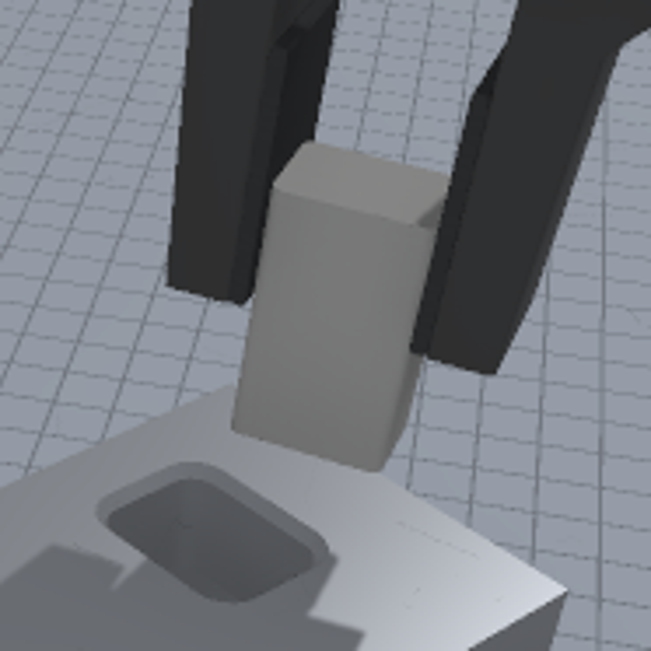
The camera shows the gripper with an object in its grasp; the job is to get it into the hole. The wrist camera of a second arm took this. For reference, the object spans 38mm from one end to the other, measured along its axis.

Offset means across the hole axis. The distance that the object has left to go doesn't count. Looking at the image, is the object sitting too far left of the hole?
No
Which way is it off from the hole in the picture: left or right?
Right
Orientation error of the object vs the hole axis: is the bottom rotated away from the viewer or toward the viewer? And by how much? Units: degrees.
away, 1°
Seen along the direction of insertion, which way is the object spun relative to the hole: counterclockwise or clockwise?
It's spun counterclockwise.
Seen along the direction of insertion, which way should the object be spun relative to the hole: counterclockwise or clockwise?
It should be spun clockwise.
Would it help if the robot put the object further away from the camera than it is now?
No
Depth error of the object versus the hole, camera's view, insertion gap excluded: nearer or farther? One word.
farther
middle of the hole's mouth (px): [210, 529]
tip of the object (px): [319, 425]
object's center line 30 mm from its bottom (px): [359, 238]
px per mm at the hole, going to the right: 6.8
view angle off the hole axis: 54°
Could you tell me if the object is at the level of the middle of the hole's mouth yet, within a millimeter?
no
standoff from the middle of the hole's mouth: 15.8 mm
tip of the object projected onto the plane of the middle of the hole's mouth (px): [302, 514]
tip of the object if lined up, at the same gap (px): [223, 439]
